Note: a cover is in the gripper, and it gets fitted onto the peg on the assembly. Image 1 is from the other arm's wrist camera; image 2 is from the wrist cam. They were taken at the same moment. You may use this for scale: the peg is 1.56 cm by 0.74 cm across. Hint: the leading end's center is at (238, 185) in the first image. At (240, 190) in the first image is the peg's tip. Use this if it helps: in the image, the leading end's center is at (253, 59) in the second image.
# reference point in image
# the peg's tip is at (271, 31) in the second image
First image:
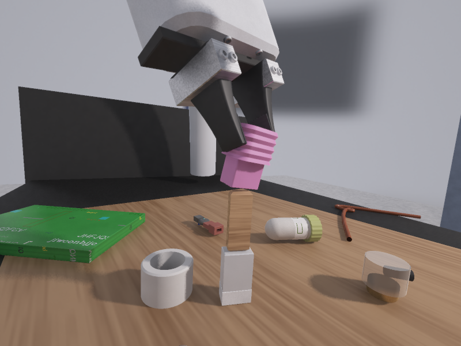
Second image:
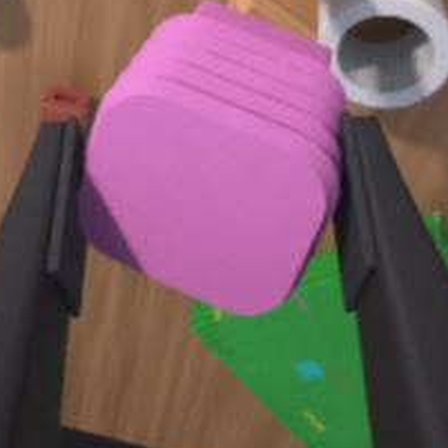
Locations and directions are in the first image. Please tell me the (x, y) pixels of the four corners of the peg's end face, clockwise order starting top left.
(231, 190), (248, 190), (249, 191), (233, 191)
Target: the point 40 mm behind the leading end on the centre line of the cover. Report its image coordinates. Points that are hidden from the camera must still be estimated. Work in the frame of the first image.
(253, 129)
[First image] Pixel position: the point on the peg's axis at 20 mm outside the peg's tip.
(242, 162)
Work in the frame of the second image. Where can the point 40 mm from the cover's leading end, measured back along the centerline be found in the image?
(197, 199)
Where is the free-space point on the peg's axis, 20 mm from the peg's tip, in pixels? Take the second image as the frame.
(264, 103)
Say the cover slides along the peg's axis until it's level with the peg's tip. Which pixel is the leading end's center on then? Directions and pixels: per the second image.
(254, 49)
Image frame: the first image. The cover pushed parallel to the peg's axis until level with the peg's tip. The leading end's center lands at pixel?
(238, 189)
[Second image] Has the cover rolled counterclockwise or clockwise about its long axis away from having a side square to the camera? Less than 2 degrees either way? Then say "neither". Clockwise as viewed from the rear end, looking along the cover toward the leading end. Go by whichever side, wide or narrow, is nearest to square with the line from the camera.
neither
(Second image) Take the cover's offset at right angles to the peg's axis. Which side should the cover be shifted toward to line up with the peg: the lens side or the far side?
the lens side
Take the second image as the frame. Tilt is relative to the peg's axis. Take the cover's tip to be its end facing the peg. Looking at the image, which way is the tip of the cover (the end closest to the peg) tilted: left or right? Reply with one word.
right
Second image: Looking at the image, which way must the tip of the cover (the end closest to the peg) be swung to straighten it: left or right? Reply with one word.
left
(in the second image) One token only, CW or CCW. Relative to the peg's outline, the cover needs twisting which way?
CW
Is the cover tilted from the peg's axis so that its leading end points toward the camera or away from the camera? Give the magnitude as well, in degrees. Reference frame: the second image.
away, 9 degrees
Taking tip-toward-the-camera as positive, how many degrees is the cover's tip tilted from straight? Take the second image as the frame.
-9 degrees
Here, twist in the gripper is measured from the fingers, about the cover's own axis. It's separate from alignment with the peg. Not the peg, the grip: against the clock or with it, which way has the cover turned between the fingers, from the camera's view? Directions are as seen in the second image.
with
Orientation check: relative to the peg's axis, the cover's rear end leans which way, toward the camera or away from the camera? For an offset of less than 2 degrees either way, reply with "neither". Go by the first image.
neither
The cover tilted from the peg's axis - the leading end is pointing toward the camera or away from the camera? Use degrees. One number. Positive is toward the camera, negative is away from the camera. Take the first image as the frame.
-1
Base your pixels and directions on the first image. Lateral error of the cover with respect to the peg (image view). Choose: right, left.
Left
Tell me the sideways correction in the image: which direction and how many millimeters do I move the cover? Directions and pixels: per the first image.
Right, 1.7 mm
